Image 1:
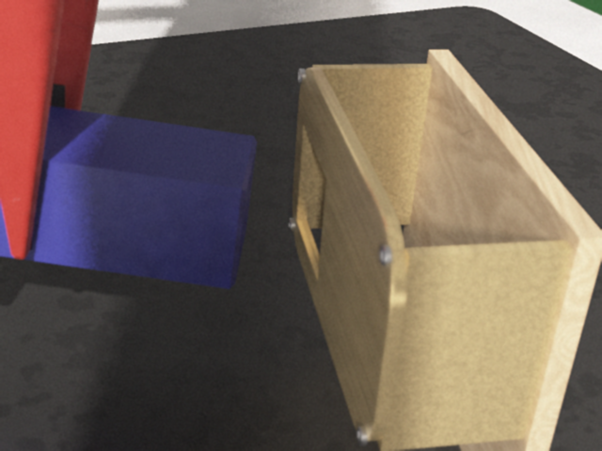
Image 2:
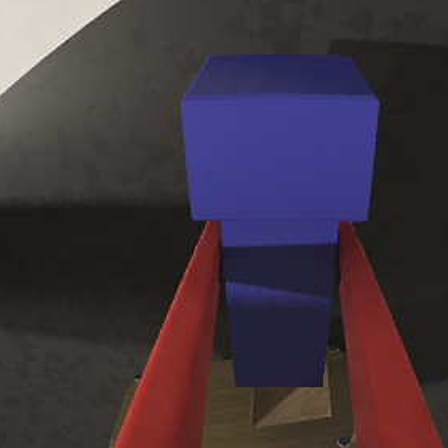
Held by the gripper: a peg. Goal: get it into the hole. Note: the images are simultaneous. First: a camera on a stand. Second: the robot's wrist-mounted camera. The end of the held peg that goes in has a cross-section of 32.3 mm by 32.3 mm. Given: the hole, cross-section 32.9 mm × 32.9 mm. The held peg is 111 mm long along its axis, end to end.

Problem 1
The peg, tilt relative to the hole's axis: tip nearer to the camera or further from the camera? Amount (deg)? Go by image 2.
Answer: further, 7°
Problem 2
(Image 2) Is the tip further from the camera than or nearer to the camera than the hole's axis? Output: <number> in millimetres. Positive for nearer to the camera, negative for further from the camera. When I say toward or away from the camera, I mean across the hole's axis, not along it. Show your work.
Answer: Image 2: tip at (279, 357), hole at (289, 392)
Image 1: tip at (246, 211), hole at (310, 201)
Let g be the gap along the axis, d the offset away from image 2's camera, and s the offset to the right in image 2
s ≈ 0.6 mm
In image 2 it looks 14.4 mm out along the axis: 0.68 g + 0.73 d = 14.4
In image 1 it looks 18.4 mm out along the axis: 0.98 g + 0.06 d + 0.19 s = 18.4
Solving: g = 18.5 mm, d = 2.5 mm
Final answer: -2.5
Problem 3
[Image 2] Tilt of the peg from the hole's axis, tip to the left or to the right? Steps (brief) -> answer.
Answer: Tip at (279, 357)
50 mm back along its center line: (279, 255)
If it were straight, that would be at (244, 252)
The difference has a component of 32.3 px to the right
At about 3.02 px/mm, that's 32.3 / 3.02 = 10.7 mm
Its back end leans asin(10.7 / 50) = 12° that way, so its tip points to the left
Final answer: left
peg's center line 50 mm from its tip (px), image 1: (72, 186)
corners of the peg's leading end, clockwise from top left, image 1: (257, 142), (246, 228), (235, 283), (246, 191)
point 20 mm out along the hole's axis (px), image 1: (241, 204)
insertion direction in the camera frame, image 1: [0.98, -0.04, 0.19]
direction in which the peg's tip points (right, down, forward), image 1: [0.99, 0.14, 0.02]
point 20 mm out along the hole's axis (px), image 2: (278, 359)
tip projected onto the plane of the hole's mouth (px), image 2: (289, 387)
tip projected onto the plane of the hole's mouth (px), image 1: (309, 209)
